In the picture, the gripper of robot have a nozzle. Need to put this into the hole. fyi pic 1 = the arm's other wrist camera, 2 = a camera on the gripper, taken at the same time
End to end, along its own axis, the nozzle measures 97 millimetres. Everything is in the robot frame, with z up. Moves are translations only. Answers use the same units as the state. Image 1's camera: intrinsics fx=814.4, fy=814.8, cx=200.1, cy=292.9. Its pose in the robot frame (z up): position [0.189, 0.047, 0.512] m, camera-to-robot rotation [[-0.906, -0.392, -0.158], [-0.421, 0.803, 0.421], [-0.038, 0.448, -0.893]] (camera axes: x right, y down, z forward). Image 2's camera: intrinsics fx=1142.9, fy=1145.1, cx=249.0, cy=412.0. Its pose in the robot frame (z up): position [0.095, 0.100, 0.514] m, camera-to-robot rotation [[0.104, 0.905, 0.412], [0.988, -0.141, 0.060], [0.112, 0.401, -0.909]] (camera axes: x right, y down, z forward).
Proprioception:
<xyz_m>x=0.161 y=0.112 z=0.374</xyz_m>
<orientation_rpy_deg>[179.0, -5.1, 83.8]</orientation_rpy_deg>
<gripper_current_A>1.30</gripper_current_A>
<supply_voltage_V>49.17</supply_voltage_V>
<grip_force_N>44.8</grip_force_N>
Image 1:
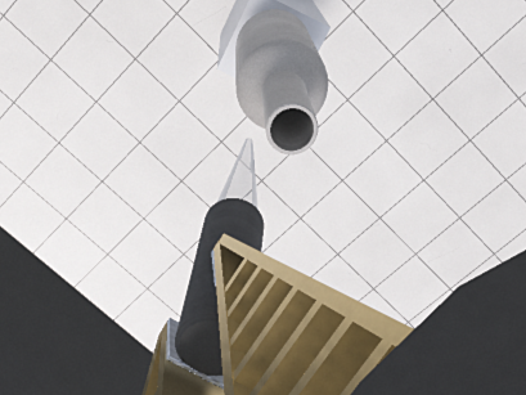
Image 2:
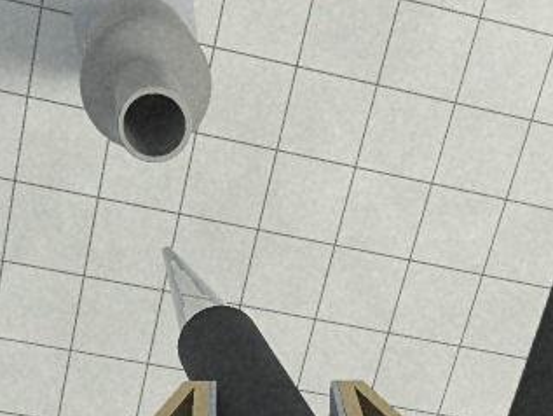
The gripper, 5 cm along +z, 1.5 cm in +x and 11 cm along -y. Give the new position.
x=0.176 y=0.002 z=0.424
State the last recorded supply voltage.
49.17 V
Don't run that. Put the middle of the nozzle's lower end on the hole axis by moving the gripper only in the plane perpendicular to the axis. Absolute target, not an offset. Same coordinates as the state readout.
x=0.144 y=0.113 z=0.374
